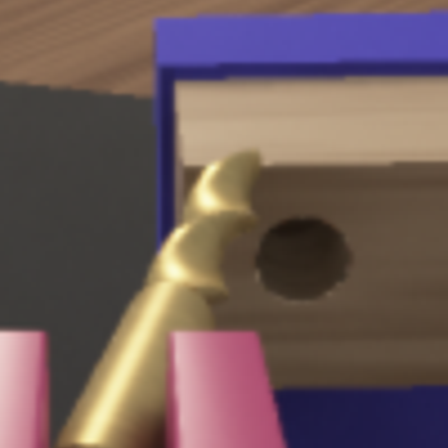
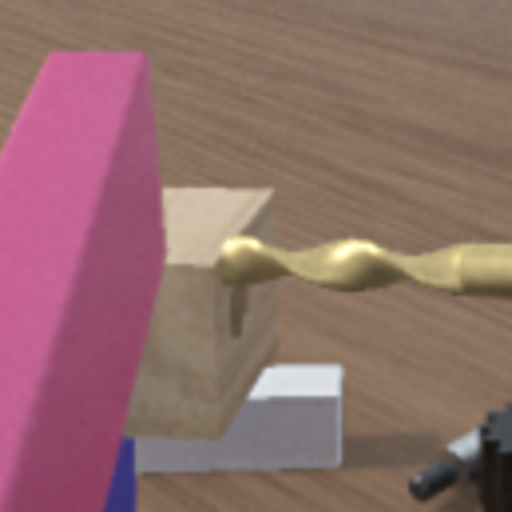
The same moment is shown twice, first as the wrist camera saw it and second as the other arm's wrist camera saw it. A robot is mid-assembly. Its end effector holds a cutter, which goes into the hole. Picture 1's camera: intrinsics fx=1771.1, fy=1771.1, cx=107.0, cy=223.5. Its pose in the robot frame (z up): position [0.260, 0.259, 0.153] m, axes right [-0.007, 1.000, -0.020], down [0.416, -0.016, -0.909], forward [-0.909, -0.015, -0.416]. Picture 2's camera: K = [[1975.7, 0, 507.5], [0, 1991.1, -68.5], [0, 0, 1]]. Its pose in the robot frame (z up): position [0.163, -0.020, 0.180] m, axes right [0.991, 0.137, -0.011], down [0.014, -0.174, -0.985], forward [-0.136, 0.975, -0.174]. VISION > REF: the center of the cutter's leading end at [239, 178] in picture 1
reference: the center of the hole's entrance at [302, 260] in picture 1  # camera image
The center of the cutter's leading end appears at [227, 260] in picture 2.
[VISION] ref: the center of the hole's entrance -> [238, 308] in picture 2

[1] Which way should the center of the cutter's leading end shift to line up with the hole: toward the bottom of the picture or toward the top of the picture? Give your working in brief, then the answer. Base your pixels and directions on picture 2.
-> Leading end at [227, 260], hole at [238, 308]
Gap along the axis ≈ 0.6 mm
Pushed straight in, it lands at [223, 260]
Its miss has a component of 47.2 px toward the top of the picture
Scale that way ≈ 6.35 px/mm
Offset = 47.2 / 6.35 = 7.4 mm
Answer: down
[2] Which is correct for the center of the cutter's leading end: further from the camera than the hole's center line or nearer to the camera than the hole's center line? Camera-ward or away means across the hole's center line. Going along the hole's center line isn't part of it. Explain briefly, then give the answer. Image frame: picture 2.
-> Picture 2: leading end at [227, 260], hole at [238, 308]
Picture 1: leading end at [239, 178], hole at [302, 260]
Let g be the gap along the axis, d the offset away from picture 2's camera, and s the offset downward in picture 2
s ≈ -7.4 mm
In picture 2 it looks -2.2 mm out along the axis: 0.97 g + 0.26 d = -2.2
In picture 1 it looks -4.8 mm across the axis (right is positive): 0.83 d - 0.55 s = -4.8
Solving: g = 0.6 mm, d = -10.7 mm
Answer: nearer
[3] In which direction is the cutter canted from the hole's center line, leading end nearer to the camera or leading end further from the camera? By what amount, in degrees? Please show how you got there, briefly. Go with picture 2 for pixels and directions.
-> If it were straight, the cutter would be seen about 75° from end-on
It's seen about 62° from end-on
Its rear end leans 75 - 62 = 13° nearer to the camera, so its leading end points further from the camera
Answer: further, 13°
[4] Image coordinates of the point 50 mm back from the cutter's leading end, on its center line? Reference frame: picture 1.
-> [152, 362]
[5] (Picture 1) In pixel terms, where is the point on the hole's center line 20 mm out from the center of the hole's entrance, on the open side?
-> [321, 343]
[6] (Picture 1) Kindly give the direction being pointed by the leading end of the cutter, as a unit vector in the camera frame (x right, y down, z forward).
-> [0.22, -0.34, 0.91]
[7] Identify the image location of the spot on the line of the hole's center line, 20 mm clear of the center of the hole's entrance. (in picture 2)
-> [358, 312]
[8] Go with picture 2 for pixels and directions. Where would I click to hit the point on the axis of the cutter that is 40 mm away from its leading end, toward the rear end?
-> [461, 269]
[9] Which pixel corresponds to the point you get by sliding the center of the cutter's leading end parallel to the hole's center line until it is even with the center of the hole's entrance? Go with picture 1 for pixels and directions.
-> [238, 176]
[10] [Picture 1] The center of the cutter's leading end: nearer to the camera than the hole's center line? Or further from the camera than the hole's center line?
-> nearer
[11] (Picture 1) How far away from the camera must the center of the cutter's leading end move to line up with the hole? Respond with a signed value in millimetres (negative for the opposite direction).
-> 12.0
